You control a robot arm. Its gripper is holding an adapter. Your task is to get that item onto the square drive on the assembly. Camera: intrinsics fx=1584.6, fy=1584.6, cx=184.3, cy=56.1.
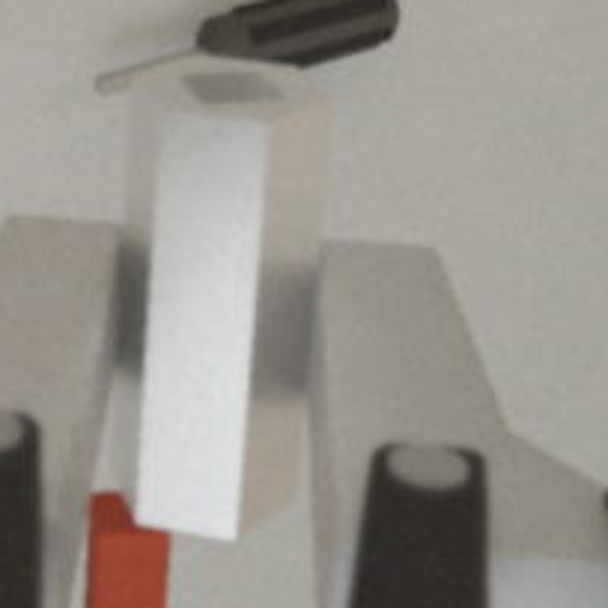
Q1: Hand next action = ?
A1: Roll the adapter 9 deg clockwise, as seen from its rear end. Move the adapter 5.9 mm left and 0.7 mm away from the camera. Then slide it straight on.
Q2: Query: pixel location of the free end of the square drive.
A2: (129, 511)
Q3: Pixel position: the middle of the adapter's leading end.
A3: (202, 487)
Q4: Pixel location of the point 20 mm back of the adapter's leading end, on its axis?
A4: (218, 268)
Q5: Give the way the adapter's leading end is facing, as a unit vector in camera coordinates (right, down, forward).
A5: [-0.06, 0.95, 0.31]
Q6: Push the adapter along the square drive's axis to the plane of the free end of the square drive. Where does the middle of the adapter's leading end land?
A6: (199, 521)
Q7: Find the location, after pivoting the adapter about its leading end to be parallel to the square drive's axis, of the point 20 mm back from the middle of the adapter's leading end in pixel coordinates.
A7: (218, 268)
